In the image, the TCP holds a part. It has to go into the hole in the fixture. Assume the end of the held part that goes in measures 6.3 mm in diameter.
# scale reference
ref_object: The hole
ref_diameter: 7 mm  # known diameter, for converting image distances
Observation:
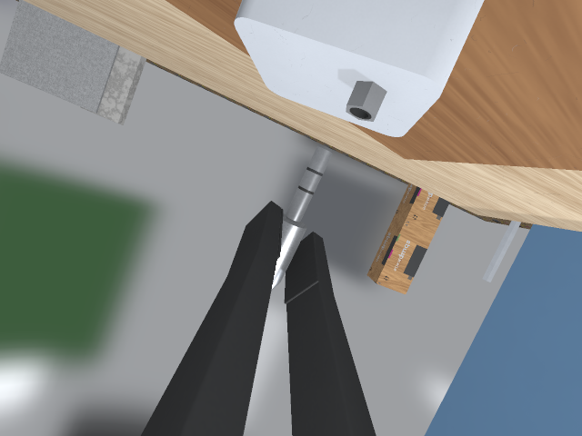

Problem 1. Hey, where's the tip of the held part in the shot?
[326, 147]

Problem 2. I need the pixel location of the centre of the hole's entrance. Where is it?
[360, 113]

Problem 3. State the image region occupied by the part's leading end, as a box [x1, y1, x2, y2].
[320, 144, 331, 150]

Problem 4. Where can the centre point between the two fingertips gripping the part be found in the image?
[284, 232]

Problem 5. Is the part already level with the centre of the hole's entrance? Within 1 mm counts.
No

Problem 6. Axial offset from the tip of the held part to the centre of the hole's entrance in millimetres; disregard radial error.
20.8 mm

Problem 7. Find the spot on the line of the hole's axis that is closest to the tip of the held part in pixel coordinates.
[339, 161]

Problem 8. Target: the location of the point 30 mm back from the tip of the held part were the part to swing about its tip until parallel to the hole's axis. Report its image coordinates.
[293, 222]

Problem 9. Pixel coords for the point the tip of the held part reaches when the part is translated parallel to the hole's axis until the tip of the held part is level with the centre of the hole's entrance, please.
[349, 92]

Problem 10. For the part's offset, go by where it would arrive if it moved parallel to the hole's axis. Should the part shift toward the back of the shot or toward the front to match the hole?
Toward the back

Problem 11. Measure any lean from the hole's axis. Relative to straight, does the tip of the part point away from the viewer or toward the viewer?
toward

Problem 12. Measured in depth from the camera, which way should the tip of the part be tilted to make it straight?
Away from the camera

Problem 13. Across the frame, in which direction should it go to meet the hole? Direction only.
right

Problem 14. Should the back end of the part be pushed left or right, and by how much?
Right, 2.4°

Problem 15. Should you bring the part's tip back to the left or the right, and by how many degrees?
The left, 2.4°
